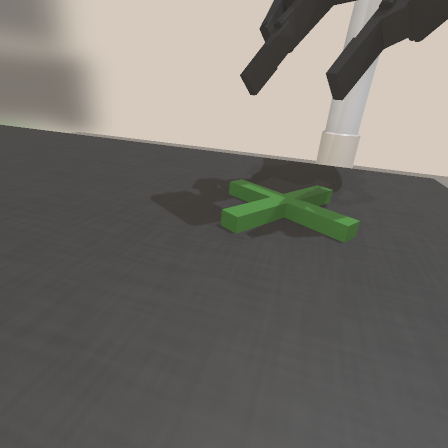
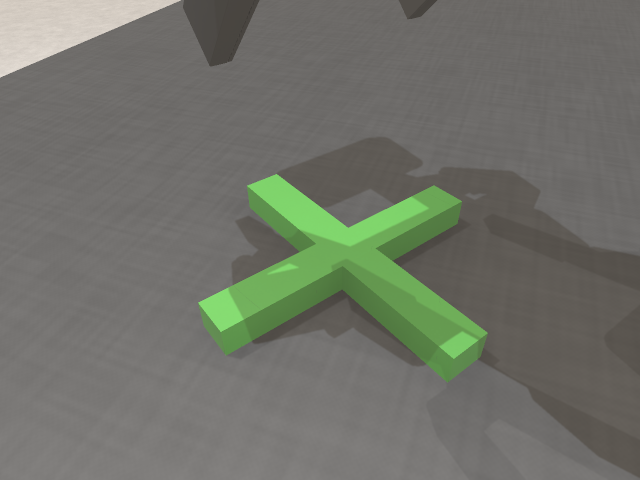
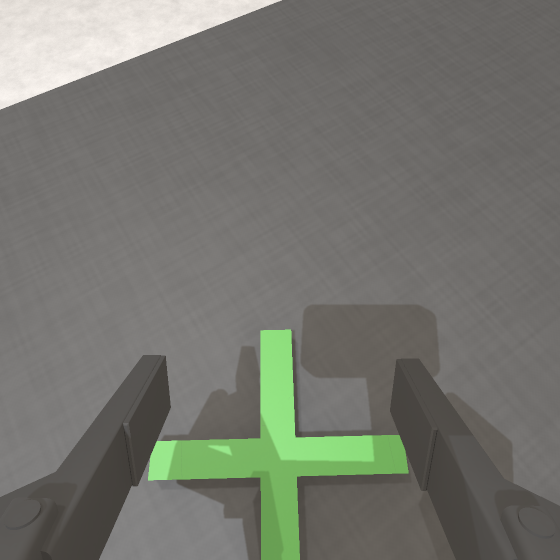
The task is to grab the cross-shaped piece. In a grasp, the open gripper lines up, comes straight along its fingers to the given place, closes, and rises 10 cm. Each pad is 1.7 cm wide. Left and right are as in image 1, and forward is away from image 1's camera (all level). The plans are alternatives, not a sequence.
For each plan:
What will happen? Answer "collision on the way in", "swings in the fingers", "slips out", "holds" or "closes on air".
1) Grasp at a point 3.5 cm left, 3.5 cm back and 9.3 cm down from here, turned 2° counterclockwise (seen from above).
collision on the way in
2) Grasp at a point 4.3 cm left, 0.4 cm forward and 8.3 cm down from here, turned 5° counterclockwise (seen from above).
collision on the way in
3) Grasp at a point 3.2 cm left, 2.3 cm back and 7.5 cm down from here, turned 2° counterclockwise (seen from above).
holds
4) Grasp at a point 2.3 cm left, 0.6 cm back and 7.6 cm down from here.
holds
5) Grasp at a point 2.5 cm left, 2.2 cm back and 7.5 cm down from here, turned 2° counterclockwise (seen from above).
holds
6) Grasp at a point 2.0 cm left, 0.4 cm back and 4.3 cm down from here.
closes on air
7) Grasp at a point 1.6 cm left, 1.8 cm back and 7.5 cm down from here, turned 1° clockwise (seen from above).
holds
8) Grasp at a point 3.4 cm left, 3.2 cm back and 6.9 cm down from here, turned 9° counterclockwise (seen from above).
closes on air
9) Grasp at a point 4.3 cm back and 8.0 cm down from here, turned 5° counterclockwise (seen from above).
collision on the way in
